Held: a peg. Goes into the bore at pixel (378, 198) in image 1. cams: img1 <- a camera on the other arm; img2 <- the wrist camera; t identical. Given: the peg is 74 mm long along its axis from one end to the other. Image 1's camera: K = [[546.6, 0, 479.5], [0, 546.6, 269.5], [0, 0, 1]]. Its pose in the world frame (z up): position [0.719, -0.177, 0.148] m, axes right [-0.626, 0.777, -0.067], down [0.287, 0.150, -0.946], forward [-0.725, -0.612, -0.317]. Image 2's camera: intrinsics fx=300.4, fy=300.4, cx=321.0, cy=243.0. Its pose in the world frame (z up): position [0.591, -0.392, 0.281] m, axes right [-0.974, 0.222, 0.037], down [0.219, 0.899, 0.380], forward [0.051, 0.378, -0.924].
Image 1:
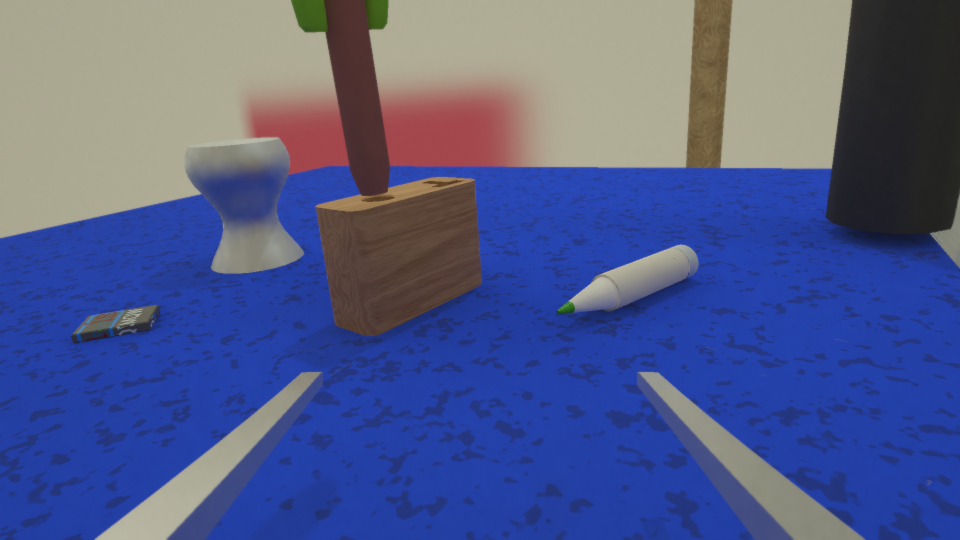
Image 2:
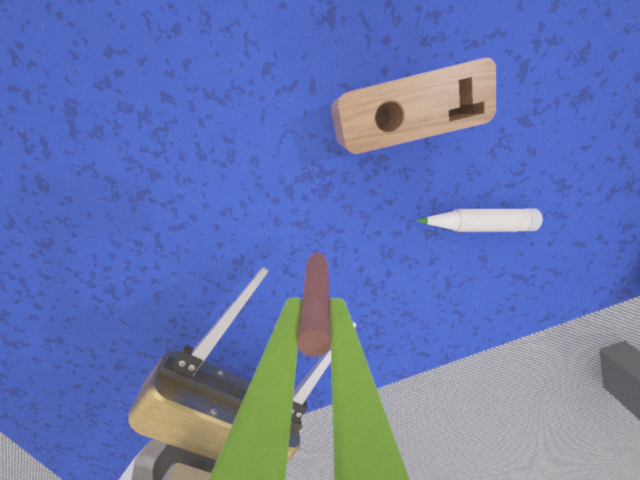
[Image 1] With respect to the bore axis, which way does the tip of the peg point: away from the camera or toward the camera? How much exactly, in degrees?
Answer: Away, 1.0 degrees

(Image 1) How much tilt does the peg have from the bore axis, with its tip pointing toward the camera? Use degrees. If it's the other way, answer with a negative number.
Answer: -1.0

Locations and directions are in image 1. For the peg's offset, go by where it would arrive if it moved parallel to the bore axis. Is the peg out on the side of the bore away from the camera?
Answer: No

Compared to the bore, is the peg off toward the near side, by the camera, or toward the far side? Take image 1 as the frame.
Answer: Toward the near side, 88.9 mm.

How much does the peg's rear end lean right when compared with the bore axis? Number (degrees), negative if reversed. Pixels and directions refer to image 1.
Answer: -2.2

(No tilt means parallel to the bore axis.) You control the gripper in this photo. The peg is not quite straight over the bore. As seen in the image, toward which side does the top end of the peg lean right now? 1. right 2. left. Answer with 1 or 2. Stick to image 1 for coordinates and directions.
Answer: 2

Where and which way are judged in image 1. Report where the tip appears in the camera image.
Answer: [374, 192]

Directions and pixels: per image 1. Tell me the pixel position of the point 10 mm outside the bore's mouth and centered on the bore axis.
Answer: [375, 177]

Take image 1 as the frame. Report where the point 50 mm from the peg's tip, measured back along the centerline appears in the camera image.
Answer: [346, 24]

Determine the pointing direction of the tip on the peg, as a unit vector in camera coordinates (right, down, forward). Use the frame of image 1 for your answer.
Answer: [0.10, 0.94, 0.34]

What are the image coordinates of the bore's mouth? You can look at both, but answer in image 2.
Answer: [389, 117]

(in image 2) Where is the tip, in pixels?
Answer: [317, 258]

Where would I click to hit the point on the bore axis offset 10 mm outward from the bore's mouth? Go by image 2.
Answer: [394, 116]

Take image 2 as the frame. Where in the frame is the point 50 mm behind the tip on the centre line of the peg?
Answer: [315, 306]

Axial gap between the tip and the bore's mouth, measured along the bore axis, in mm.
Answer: 17.6 mm

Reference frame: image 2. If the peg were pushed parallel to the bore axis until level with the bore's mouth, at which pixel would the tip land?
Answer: [316, 247]

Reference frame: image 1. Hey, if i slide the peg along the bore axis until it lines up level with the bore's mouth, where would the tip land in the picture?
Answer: [381, 245]

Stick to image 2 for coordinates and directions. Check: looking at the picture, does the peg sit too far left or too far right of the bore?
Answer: Too far left
